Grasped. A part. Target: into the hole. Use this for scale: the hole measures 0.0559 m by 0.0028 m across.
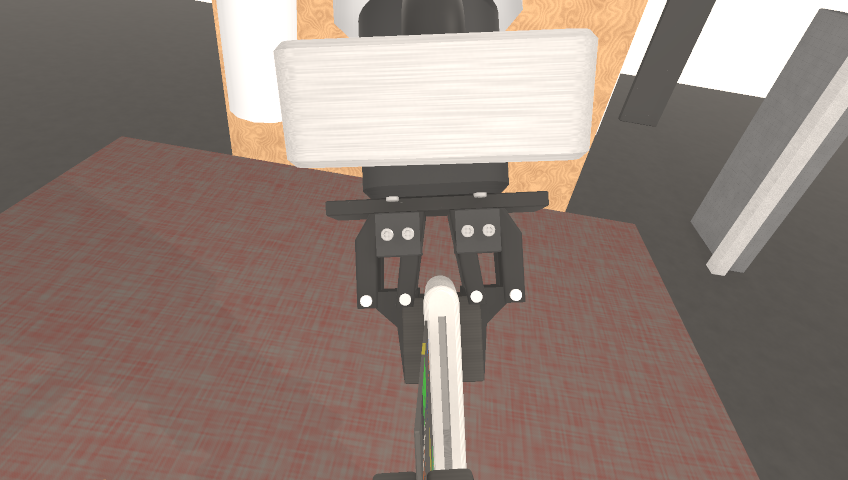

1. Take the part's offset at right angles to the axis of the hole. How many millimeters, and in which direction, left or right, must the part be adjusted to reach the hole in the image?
6 mm, right

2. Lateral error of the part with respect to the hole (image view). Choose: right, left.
Left
